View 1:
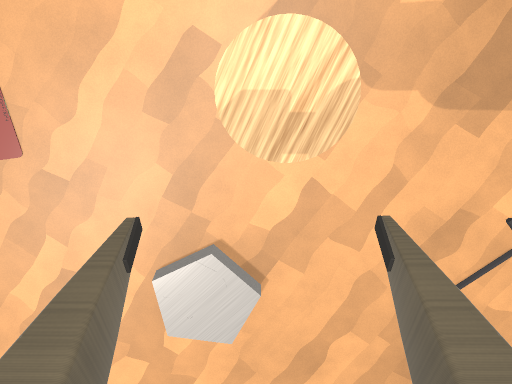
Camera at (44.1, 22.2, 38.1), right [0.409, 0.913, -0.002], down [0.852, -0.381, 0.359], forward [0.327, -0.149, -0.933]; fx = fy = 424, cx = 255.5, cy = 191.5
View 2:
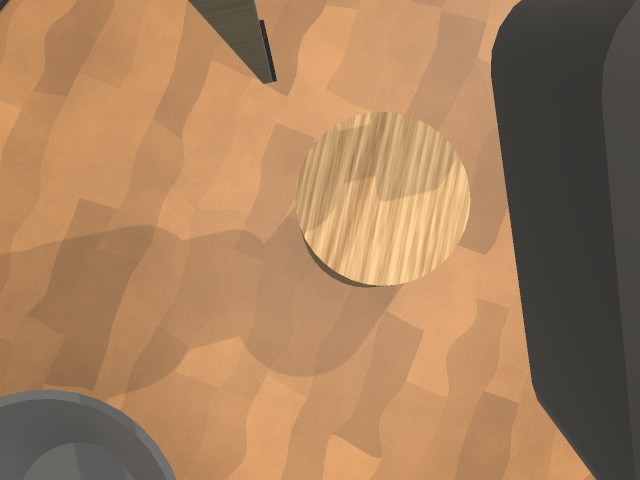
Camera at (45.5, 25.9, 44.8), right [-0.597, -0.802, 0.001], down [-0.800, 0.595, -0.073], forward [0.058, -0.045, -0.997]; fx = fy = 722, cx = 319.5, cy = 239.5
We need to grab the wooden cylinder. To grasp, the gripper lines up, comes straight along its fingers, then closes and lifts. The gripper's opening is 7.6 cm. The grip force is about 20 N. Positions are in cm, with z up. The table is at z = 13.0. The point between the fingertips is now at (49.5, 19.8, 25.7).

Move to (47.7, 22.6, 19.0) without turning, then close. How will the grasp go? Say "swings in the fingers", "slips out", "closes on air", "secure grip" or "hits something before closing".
secure grip
